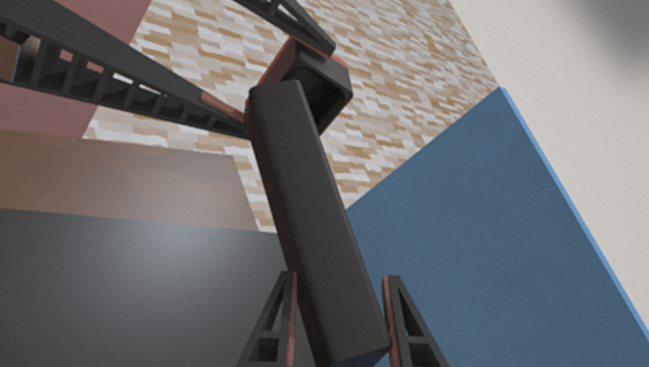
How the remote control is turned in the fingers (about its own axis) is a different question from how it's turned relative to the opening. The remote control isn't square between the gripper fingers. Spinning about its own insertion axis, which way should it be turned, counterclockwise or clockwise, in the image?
counterclockwise
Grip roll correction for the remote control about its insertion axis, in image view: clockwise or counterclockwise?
counterclockwise
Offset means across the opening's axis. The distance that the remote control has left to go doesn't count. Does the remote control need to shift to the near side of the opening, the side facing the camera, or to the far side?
far
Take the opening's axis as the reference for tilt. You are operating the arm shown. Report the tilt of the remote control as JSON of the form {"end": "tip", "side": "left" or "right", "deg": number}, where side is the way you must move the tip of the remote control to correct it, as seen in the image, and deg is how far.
{"end": "tip", "side": "right", "deg": 13}
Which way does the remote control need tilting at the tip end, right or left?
Right
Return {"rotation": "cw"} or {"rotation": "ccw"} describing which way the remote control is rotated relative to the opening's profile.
{"rotation": "ccw"}
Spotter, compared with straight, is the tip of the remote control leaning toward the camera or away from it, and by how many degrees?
Toward the camera, 19°
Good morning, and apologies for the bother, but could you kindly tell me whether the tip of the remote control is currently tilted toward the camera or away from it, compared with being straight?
Toward
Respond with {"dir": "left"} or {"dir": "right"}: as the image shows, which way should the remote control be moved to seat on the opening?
{"dir": "right"}
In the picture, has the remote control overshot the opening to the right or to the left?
It has overshot to the left.
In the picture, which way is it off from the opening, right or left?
left
